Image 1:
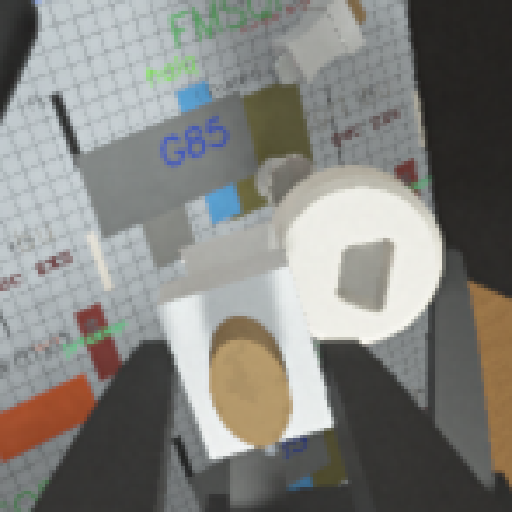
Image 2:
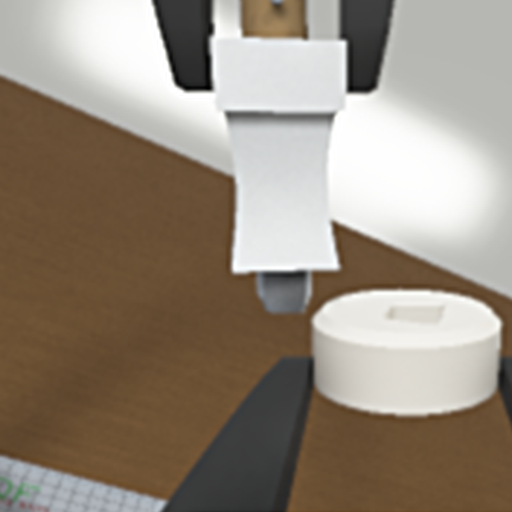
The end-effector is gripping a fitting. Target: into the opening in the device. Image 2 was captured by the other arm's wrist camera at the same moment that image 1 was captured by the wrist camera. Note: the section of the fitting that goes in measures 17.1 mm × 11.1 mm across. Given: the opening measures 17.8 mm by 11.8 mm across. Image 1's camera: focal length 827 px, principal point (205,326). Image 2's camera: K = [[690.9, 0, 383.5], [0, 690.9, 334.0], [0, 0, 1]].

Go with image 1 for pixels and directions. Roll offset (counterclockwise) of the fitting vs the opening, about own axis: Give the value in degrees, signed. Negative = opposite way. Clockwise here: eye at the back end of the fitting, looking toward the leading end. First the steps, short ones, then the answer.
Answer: Across its leading end, its midline runs from (225,280) to (257,270)
Matched to the opening, that would run from (224,273) to (258,276)
So it's rolled about 23° counterclockwise
Final answer: 23
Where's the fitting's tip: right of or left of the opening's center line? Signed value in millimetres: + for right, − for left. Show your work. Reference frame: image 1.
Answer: Leading end at (241,275), opening at (364,274)
Gap along the axis ≈ 0.2 mm
Pushed straight in, it lands at (241,275)
Its miss has a component of 117.4 px left
Scale that way ≈ 4.3 px/mm
Offset = 117.4 / 4.3 = 27.3 mm
Final answer: -27.3
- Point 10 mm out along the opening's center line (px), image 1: (371,288)
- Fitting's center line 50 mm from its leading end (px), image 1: (248,361)
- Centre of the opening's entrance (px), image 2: (414,312)
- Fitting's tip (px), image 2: (283,306)
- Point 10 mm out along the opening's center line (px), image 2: (416,266)
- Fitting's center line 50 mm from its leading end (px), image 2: (275,61)
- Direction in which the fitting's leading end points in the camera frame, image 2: [-0.01, 0.96, 0.29]
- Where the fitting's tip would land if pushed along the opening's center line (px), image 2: (283,306)
